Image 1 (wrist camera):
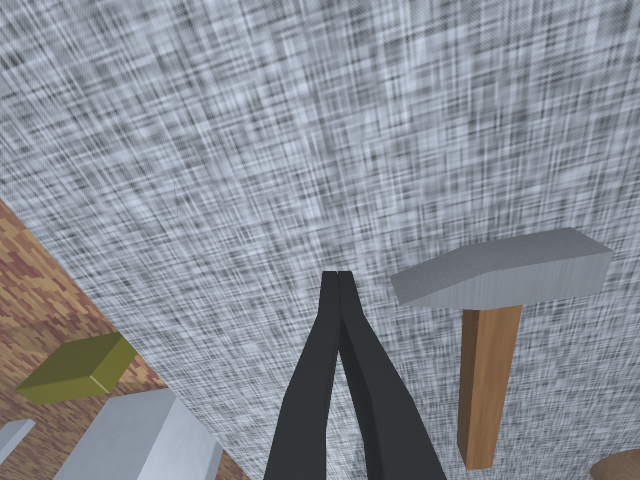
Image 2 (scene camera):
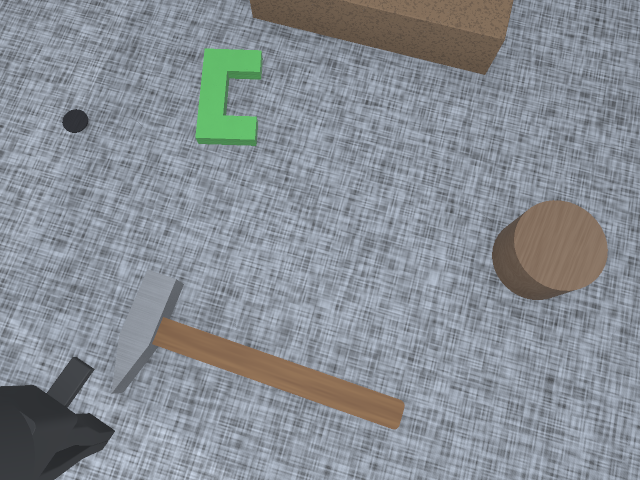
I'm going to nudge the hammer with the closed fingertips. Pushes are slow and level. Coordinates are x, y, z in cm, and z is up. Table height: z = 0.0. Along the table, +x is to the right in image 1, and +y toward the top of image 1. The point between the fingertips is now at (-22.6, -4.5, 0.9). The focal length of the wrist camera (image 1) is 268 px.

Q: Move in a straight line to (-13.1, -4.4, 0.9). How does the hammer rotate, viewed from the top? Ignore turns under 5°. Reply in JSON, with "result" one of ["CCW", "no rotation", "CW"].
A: {"result": "no rotation"}

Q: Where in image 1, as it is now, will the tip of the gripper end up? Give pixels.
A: (518, 288)

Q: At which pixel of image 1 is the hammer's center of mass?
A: (500, 291)

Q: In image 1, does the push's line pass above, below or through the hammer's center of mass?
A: Through it

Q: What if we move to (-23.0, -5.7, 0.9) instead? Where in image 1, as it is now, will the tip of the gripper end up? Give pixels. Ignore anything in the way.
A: (329, 306)
